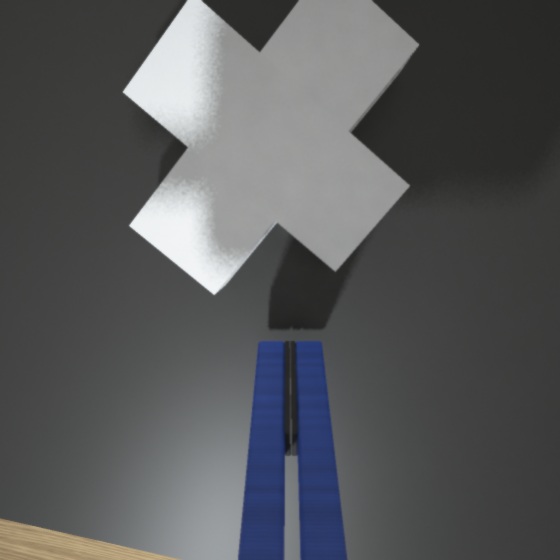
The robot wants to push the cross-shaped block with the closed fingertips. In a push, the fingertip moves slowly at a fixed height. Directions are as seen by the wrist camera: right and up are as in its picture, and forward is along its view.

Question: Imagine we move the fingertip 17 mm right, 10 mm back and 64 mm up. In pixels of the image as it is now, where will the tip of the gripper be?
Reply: [353, 129]

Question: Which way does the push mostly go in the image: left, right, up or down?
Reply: up

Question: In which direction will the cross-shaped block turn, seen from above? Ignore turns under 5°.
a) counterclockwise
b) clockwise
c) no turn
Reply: a

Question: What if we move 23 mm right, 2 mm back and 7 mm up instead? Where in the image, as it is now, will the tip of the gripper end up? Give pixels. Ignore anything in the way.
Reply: [368, 330]
